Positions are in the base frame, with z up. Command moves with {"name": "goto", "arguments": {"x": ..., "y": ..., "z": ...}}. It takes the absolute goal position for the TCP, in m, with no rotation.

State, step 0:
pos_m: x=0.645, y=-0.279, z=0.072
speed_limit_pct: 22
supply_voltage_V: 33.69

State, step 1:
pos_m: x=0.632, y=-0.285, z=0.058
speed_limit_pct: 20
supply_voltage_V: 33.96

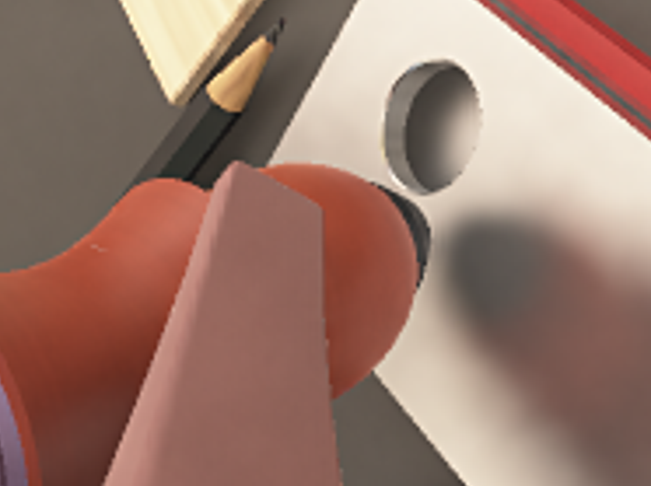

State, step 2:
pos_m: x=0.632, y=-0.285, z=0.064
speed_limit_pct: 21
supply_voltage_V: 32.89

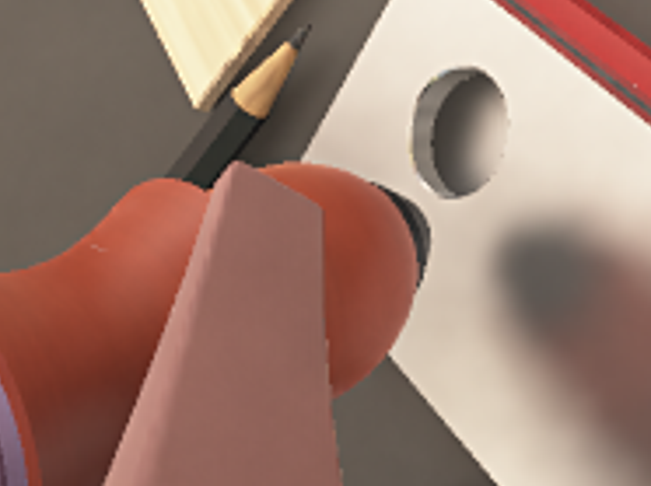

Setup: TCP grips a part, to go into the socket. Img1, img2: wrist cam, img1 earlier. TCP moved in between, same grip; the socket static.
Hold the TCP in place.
{"name": "goto", "arguments": {"x": 0.632, "y": -0.285, "z": 0.064}}
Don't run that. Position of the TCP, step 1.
x=0.632, y=-0.285, z=0.058
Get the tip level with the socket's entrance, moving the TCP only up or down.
{"name": "goto", "arguments": {"x": 0.632, "y": -0.285, "z": 0.052}}
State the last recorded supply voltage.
32.89 V
